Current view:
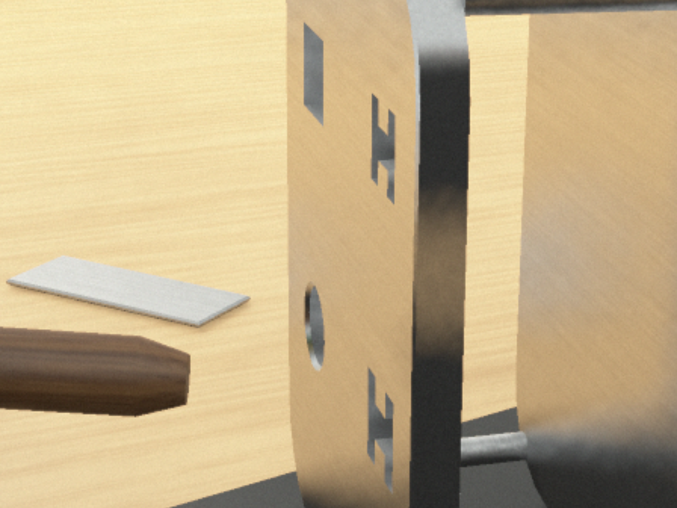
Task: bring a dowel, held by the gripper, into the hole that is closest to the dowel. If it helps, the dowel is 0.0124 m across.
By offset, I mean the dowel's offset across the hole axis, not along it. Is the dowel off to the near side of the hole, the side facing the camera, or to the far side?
far

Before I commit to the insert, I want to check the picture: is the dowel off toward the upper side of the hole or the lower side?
It's off toward the lower side in the picture.

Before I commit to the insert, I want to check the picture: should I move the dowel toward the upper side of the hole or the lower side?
Move it toward the upper side in the picture.

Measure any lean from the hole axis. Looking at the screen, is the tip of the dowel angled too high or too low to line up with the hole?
Too low

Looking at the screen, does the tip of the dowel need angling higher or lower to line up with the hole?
Higher

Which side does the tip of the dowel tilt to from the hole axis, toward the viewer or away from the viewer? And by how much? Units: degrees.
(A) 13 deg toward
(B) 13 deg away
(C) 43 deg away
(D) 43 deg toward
A

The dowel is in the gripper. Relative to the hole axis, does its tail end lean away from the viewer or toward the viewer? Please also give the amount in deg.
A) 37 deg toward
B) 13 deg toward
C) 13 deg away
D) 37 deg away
C

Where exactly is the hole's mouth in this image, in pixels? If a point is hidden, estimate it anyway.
(314, 326)

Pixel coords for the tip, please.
(187, 379)

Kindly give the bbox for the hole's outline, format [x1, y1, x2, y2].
[305, 285, 323, 366]

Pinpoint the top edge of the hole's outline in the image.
(310, 285)

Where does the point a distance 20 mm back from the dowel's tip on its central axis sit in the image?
(52, 371)

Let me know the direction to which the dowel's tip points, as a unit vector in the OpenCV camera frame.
[0.99, 0.06, 0.13]

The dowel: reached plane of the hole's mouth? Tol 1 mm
No

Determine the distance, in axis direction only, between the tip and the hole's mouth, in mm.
20 mm

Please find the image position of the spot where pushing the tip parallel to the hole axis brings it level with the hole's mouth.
(314, 367)

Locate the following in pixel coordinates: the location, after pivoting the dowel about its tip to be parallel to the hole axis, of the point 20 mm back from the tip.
(52, 391)
